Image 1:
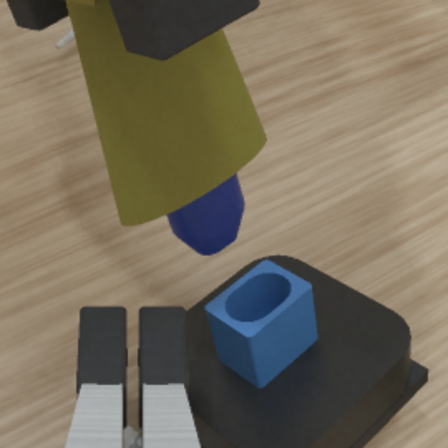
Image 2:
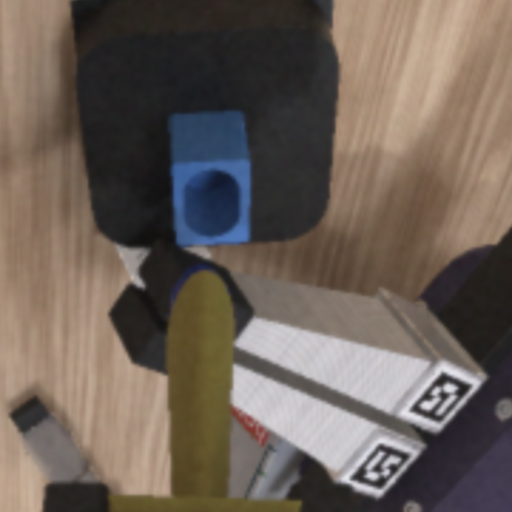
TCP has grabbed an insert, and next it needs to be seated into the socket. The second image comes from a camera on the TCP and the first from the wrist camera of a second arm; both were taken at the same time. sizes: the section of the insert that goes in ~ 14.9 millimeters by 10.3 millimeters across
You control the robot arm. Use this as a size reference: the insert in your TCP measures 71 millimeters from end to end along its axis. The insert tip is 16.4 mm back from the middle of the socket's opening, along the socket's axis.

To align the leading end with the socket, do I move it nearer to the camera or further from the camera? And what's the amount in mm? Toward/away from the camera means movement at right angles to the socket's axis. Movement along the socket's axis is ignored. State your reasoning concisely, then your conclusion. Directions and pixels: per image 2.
Image 2: leading end at [200, 283], socket at [212, 204]
Image 1: leading end at [216, 241], socket at [258, 296]
Let g be the gap along the axis, d the offset away from image 2's camera, and s the offset to the right in image 2
s ≈ -3.5 mm
In image 2 it looks 13.4 mm out along the axis: 0.6 g + 0.8 d + 0.01 s = 13.4
In image 1 it looks 11.8 mm out along the axis: 0.72 g - 0.44 d - 0.53 s = 11.8
Solving: g = 16.5 mm, d = 4.4 mm
Answer: 4.4 mm nearer
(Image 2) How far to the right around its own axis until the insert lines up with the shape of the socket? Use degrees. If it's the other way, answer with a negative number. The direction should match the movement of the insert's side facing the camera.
-5
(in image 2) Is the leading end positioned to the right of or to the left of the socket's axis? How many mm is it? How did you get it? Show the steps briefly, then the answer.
Leading end at [200, 283], socket at [212, 204]
Gap along the axis ≈ 16.4 mm
Pushed straight in, it lands at [195, 225]
Its miss has a component of 18.8 px to the left
Scale that way ≈ 5.39 px/mm
Offset = 18.8 / 5.39 = 3.5 mm
Answer: 3.5 mm left
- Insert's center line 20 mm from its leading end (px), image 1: [188, 152]
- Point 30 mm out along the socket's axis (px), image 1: [233, 176]
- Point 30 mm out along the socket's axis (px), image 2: [223, 315]
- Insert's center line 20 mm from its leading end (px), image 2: [200, 366]
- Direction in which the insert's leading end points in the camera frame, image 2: [0.00, -0.77, 0.64]
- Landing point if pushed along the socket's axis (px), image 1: [231, 302]
